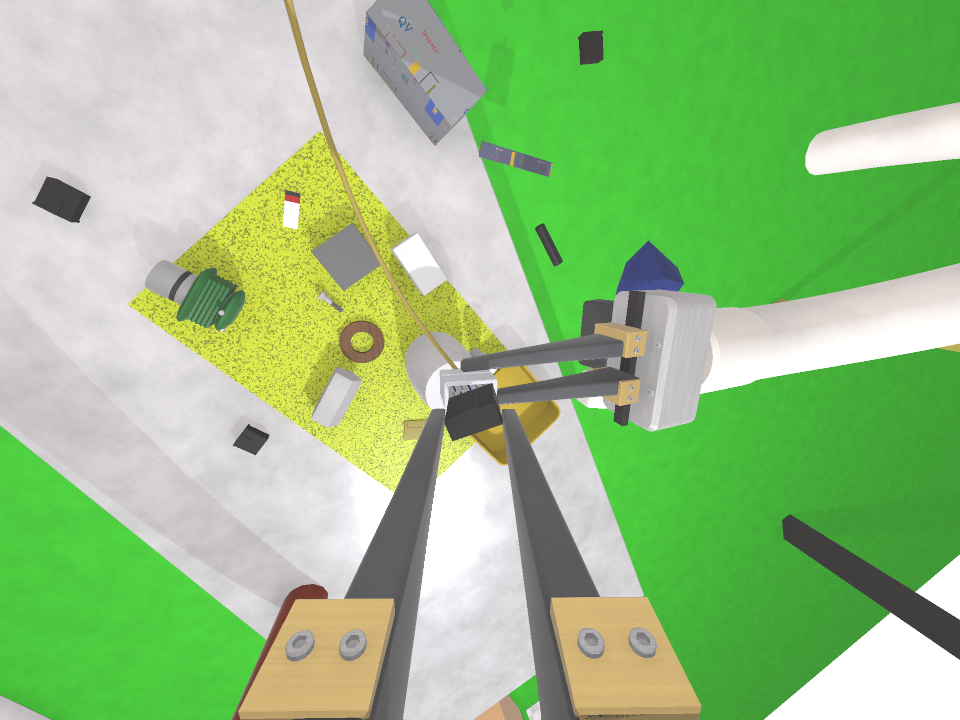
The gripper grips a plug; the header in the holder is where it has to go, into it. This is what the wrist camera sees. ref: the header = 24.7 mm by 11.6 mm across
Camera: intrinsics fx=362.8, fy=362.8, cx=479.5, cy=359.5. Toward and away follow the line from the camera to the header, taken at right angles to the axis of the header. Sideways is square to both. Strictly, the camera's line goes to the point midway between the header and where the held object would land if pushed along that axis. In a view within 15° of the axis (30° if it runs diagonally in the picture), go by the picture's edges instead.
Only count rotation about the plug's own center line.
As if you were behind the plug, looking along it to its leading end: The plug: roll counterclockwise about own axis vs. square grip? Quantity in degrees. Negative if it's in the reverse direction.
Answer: 21
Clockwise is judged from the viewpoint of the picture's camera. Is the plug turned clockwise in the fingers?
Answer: no
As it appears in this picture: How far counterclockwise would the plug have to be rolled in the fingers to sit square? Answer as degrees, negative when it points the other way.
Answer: -21
